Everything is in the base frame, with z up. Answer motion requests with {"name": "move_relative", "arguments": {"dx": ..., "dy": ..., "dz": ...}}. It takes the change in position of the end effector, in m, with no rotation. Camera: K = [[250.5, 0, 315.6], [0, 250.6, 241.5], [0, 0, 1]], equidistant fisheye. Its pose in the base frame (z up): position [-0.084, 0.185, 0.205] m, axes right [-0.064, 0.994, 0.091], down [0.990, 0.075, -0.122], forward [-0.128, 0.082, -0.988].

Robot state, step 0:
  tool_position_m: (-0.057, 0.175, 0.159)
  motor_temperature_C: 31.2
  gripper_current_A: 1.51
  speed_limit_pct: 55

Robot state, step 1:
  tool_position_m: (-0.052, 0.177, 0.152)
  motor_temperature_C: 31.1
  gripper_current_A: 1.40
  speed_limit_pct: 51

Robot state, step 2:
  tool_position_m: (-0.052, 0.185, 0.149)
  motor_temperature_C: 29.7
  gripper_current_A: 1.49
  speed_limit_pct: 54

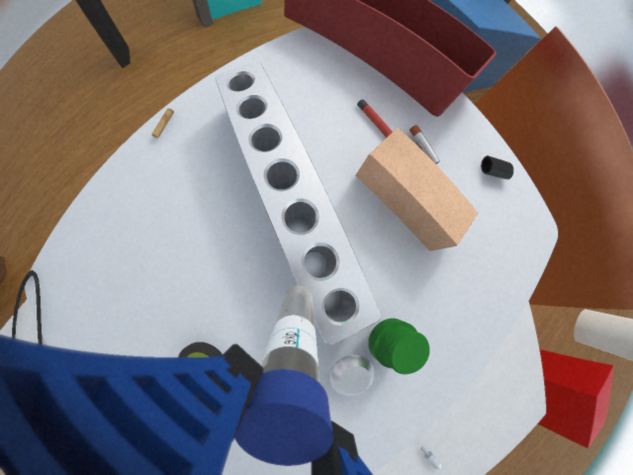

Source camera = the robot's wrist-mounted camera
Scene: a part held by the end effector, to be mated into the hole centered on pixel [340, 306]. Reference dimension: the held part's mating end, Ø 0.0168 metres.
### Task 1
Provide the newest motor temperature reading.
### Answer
29.7 C
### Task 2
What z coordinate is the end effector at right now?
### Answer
0.149 m
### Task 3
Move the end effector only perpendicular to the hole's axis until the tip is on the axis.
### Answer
{"name": "move_relative", "arguments": {"dx": 0.004, "dy": 0.027, "dz": 0.000}}
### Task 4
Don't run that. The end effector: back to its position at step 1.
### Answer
{"name": "move_relative", "arguments": {"dx": 0.000, "dy": -0.008, "dz": 0.003}}
